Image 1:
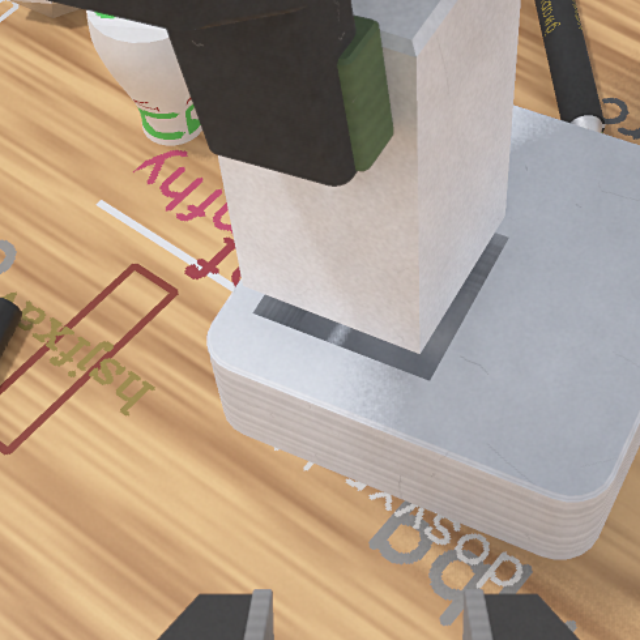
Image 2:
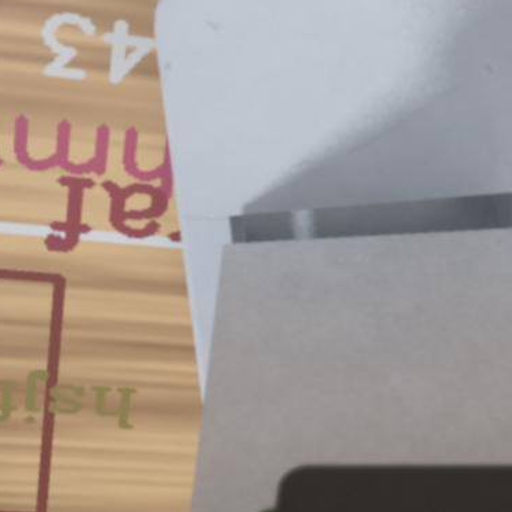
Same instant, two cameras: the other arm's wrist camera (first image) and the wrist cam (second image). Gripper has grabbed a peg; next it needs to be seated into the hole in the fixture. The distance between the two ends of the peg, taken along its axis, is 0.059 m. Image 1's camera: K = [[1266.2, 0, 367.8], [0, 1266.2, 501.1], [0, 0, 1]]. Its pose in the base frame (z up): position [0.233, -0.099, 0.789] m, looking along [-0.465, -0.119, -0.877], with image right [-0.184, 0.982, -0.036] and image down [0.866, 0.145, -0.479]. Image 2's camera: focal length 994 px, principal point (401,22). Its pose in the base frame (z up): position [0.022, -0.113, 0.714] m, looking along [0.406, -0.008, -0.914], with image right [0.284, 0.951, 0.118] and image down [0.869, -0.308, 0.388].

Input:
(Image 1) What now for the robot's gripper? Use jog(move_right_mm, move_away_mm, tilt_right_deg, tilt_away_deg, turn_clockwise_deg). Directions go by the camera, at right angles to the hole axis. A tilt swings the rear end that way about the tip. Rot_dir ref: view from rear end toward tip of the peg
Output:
jog(0.9, -0.3, 0, -2, -1)
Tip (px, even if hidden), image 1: (376,255)
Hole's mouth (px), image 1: (382,274)
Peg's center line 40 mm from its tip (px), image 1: (365,59)
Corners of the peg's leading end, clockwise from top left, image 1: (339,168), (495,223), (416,350), (253,287)
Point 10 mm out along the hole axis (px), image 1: (381,235)
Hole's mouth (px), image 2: (379,319)
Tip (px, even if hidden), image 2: (375,349)
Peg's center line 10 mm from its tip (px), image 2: (381,413)
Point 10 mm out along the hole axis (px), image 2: (388,379)
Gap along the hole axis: 4.9 mm
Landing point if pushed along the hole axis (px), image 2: (371,321)
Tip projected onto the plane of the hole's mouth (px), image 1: (376,273)
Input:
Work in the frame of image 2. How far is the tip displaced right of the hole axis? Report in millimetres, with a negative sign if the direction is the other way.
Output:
-1.0
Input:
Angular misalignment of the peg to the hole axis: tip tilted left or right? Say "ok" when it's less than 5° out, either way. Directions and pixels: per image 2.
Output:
ok
